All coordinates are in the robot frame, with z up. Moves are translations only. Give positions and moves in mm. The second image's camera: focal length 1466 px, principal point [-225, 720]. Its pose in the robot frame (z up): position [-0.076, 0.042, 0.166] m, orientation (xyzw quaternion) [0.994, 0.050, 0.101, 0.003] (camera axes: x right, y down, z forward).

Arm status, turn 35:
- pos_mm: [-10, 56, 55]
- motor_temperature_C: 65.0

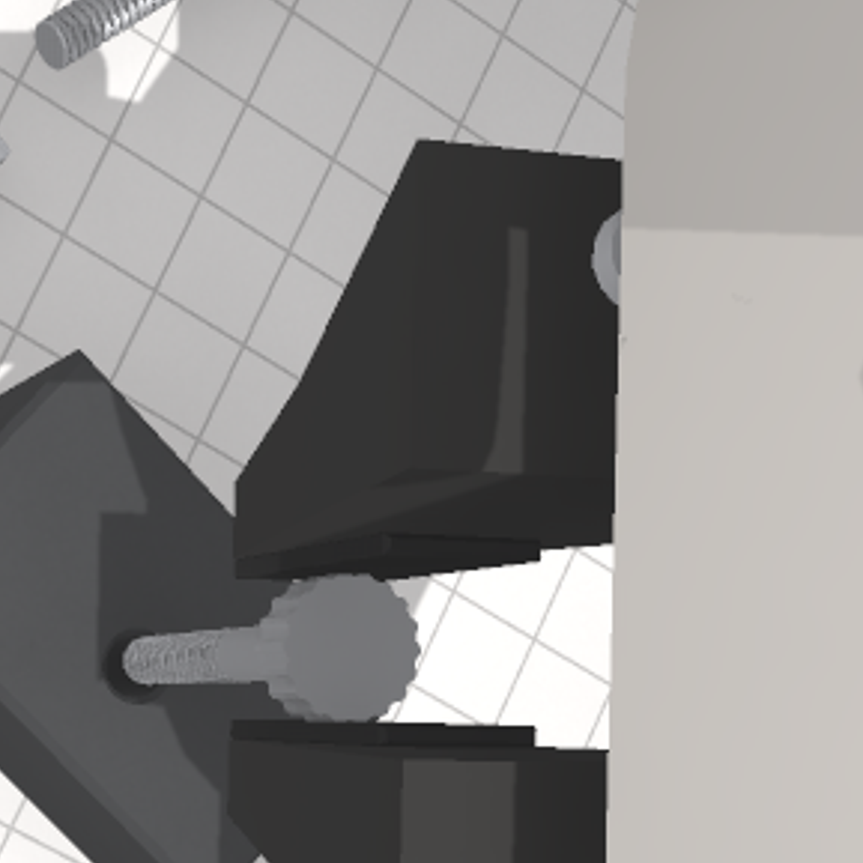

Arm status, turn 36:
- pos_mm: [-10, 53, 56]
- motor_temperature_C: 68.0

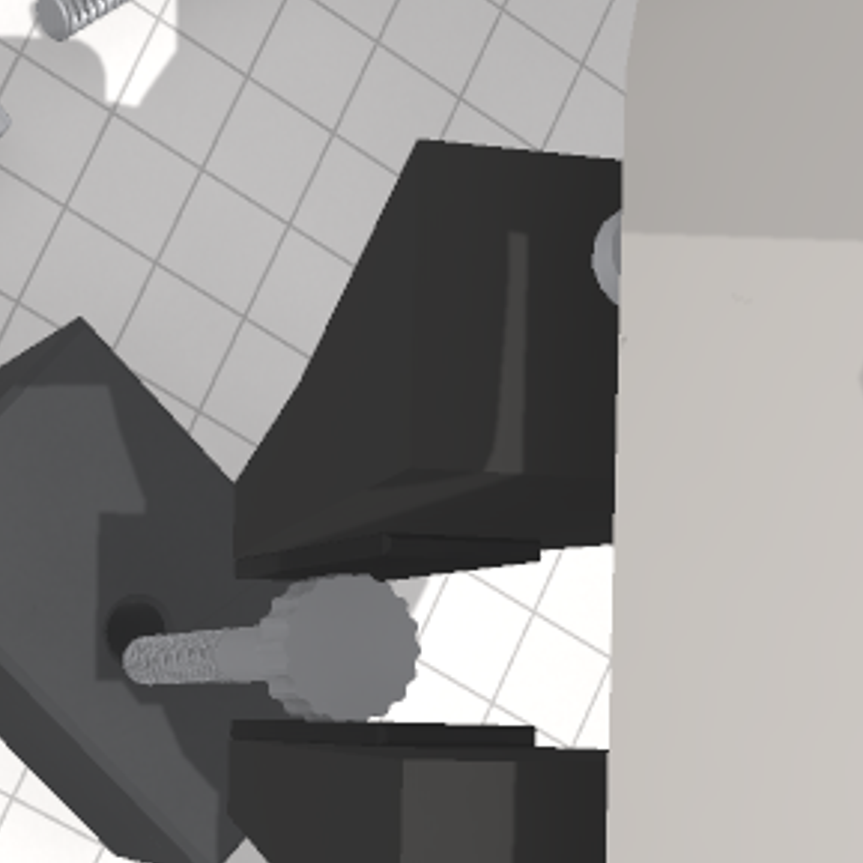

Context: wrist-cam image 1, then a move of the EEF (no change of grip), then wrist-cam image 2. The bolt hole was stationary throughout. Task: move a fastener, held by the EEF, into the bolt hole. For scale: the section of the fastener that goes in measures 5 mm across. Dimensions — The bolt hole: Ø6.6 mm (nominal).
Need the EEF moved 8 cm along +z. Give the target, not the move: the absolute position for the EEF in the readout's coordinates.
[-10, 53, 136]

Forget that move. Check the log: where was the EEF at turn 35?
[-10, 56, 55]
